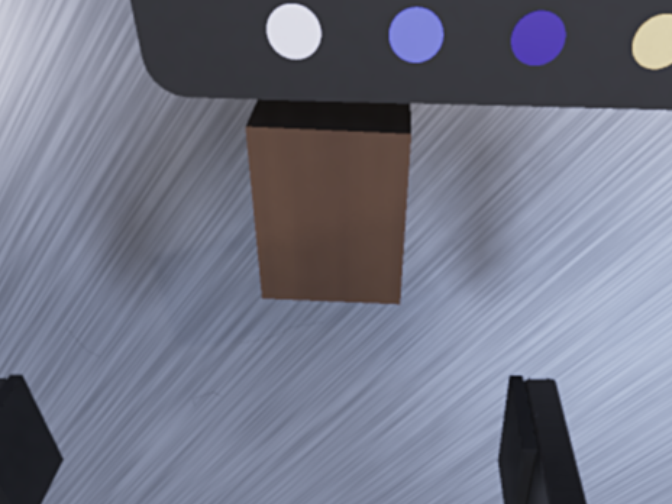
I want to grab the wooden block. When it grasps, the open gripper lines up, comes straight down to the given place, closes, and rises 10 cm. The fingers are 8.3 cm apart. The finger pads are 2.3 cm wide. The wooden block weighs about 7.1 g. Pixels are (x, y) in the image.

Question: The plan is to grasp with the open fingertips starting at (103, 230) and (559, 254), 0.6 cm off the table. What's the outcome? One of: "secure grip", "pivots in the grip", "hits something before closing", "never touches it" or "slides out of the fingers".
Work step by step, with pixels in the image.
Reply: Way in: clear.
The fingers overlap it by 0.9 cm from their tips.
Width at the pads: 2.4 cm
Once gripped, the pads press on it head-on.
Weight: about 7.1 g
Center of mass: (333, 200), 0.9 cm horizontally from the middle of where it's gripped
The pads can hold that.
Answer: secure grip
